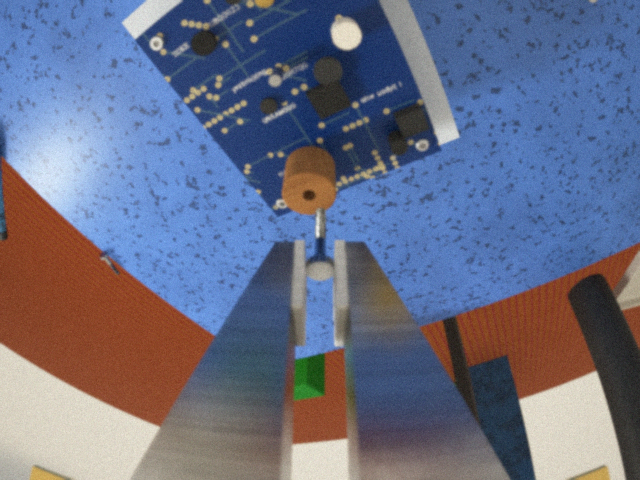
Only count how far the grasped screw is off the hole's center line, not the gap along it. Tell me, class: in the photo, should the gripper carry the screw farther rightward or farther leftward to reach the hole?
It should carry it farther leftward.
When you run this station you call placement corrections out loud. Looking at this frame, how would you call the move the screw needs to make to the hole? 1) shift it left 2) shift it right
1
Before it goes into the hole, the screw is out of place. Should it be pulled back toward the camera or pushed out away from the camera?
Pulled back
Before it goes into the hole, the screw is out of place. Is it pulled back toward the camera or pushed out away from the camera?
Pushed out
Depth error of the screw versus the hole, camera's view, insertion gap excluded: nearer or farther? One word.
farther
